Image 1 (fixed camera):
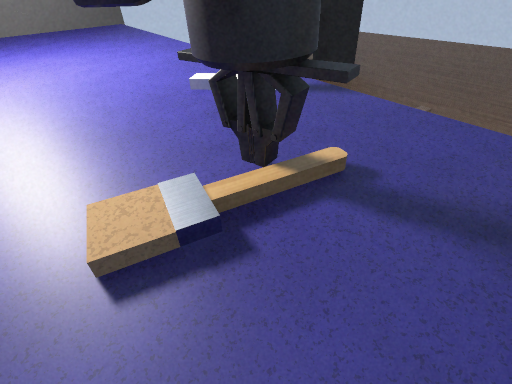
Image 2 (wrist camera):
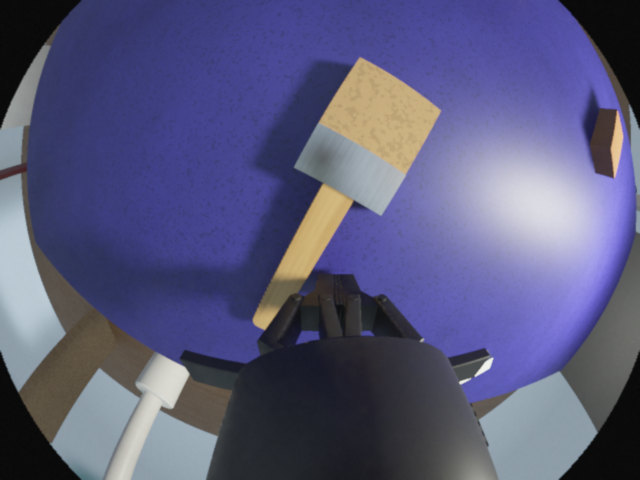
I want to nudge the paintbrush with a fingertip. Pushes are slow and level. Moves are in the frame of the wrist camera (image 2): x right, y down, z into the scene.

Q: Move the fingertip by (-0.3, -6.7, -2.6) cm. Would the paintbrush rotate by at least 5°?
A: Yes

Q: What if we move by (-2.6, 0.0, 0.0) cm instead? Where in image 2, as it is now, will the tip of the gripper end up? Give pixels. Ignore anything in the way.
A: (295, 285)

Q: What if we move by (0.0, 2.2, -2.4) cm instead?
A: (337, 332)

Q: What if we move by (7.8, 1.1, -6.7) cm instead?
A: (506, 324)

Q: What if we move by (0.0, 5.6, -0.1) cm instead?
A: (334, 360)
